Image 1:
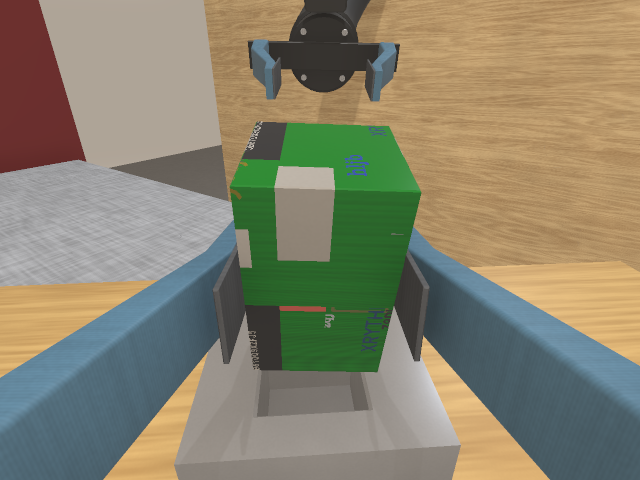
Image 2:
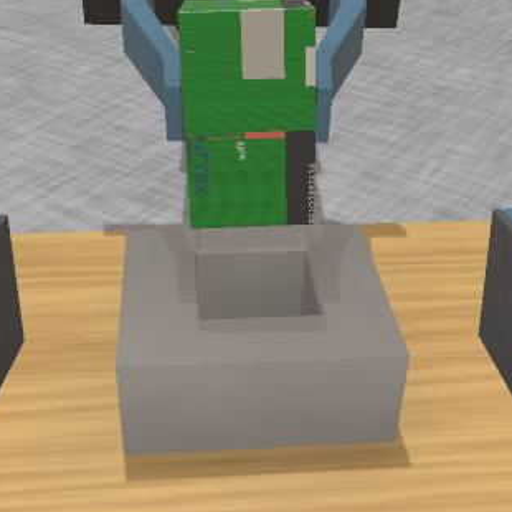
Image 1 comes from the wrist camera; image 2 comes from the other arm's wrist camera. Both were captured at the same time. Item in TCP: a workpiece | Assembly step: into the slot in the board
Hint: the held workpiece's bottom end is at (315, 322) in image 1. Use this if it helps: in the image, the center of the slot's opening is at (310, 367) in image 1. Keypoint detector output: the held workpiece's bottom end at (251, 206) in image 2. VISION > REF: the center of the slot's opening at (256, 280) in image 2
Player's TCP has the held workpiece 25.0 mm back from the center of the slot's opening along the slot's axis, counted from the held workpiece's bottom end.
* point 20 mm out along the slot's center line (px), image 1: (309, 325)
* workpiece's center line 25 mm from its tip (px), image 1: (318, 266)
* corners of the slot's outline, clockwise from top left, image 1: (264, 336), (352, 332), (369, 407), (256, 414)
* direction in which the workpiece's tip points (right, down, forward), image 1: [-0.04, 0.80, 0.60]
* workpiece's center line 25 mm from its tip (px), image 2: (248, 128)
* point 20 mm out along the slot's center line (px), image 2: (258, 227)
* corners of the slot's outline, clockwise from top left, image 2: (197, 251), (305, 248), (322, 313), (201, 317)
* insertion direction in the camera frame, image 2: [-0.02, 0.83, 0.55]
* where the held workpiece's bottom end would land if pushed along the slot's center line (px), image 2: (249, 272)
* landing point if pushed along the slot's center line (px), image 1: (316, 376)
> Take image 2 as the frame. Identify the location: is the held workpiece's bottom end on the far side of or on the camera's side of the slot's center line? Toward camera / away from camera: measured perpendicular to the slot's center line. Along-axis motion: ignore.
far side
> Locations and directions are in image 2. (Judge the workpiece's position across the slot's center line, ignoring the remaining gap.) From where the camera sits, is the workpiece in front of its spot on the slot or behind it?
behind
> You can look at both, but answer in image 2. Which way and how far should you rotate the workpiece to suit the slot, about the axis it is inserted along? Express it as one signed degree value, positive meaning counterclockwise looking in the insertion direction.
+3.3°
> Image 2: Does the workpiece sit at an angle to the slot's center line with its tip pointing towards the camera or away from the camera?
towards
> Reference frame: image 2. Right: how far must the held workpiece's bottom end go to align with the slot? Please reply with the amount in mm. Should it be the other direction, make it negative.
2.3
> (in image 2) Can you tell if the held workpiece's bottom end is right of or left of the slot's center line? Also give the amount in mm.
2.3 mm left
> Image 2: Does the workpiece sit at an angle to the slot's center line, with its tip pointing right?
yes
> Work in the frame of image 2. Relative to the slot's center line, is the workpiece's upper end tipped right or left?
left
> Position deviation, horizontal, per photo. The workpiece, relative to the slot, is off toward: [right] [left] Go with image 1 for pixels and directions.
Right
